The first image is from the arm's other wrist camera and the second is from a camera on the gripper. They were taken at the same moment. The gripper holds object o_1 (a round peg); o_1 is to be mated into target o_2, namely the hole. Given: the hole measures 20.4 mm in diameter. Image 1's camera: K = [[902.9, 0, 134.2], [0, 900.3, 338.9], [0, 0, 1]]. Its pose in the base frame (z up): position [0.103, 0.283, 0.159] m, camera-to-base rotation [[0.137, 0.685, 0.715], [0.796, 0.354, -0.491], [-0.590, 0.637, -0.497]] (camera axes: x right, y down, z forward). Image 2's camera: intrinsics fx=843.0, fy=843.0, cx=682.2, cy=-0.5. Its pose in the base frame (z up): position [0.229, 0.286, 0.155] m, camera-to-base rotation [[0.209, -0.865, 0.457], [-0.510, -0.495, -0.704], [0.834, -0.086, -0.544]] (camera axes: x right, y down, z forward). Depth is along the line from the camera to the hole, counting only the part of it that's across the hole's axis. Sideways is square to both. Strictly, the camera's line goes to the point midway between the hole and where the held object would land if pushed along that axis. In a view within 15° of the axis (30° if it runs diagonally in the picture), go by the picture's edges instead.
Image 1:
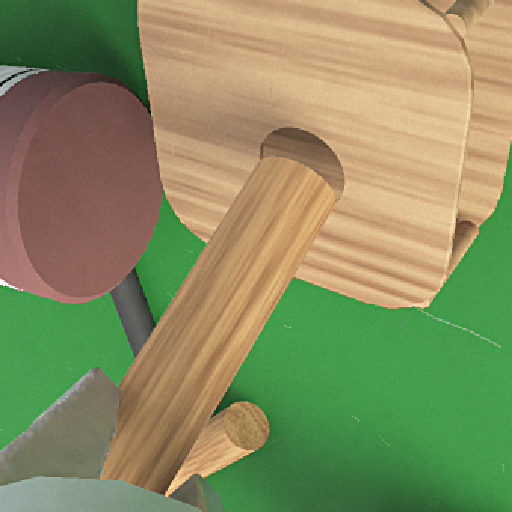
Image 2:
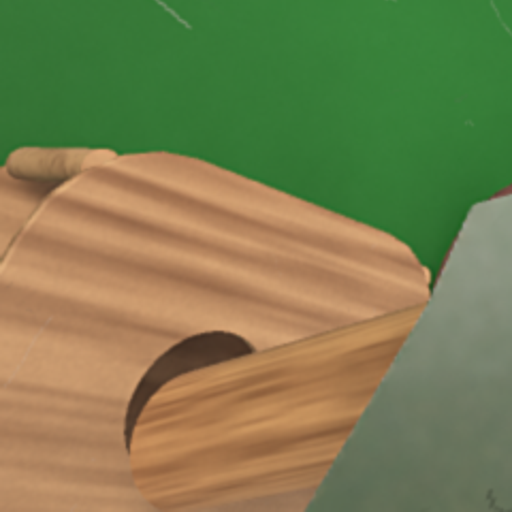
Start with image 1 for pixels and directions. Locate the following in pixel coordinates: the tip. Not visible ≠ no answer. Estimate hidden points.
(295, 185)
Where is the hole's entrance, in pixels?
(301, 169)
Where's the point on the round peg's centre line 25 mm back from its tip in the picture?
(234, 285)
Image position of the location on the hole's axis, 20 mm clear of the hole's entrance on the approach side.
(251, 224)
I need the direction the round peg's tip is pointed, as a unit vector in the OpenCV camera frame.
[0.51, -0.82, 0.25]
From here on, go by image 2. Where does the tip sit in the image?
(195, 439)
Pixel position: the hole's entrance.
(199, 403)
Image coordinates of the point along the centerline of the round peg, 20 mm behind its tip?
(295, 414)
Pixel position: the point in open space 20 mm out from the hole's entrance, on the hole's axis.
(276, 429)
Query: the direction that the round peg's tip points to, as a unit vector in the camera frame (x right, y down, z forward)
[-0.86, 0.36, 0.37]
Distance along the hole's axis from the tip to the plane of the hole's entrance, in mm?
9.3 mm
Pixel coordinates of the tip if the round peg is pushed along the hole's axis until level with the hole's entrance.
(162, 426)
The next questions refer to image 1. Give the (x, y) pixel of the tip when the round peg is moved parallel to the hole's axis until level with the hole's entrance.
(318, 160)
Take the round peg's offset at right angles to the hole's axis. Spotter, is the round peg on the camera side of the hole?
Yes
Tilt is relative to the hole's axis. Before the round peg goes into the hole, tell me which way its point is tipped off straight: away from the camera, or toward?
Toward
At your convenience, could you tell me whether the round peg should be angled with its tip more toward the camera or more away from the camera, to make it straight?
Away
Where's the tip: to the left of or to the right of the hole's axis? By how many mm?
right, 1.3 mm
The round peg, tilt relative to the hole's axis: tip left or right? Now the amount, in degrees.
left, 10 deg
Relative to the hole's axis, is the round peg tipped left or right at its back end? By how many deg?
right, 10 deg
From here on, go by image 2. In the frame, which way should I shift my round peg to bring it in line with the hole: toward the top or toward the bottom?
top
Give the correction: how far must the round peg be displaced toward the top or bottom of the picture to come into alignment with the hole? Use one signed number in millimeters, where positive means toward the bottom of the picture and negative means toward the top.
-4.1 mm
